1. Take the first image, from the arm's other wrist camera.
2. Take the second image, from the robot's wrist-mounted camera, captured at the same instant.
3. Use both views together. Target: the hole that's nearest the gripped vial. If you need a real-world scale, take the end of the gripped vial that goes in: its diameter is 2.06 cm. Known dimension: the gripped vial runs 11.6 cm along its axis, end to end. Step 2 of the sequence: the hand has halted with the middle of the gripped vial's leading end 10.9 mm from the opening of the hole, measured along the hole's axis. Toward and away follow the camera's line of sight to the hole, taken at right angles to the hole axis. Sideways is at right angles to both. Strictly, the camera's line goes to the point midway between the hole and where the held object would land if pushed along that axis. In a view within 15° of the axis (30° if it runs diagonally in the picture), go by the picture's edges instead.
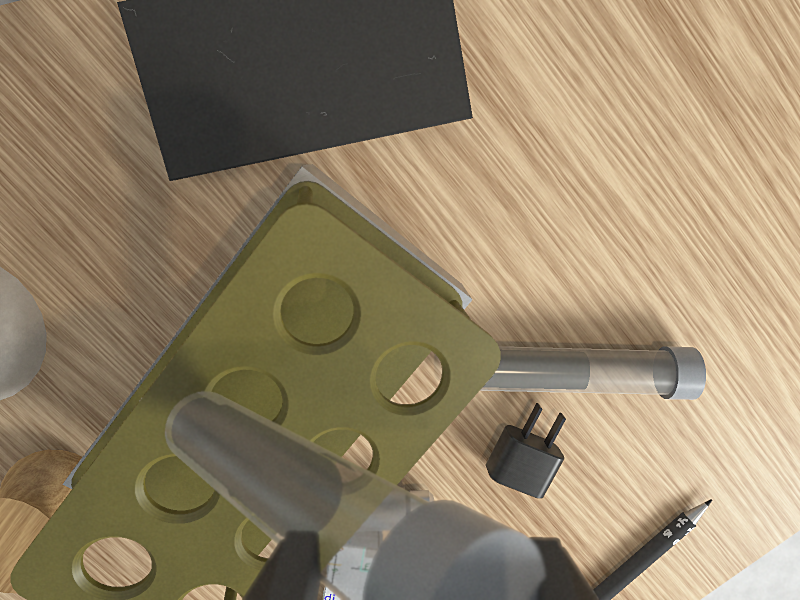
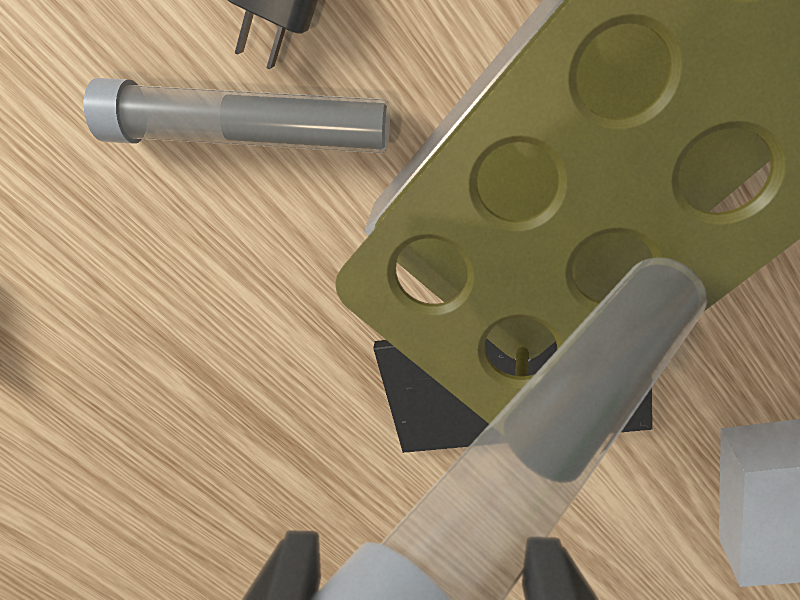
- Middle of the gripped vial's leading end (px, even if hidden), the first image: (200, 425)
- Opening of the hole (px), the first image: (245, 404)
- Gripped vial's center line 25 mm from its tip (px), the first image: (233, 448)
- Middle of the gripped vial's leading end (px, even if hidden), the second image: (666, 291)
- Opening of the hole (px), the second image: (613, 272)
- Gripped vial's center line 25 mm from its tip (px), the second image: (625, 342)
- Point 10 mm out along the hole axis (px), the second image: (618, 286)
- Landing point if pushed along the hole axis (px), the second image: (657, 275)
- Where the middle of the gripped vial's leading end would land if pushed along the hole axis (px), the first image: (206, 407)

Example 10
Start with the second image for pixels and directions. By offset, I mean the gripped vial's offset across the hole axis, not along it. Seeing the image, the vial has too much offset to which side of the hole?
The right

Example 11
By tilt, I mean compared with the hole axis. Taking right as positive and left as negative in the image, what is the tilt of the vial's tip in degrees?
32°

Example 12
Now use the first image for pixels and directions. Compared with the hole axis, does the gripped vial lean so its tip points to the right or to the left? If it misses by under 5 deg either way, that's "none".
Left

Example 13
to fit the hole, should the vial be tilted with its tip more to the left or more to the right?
right
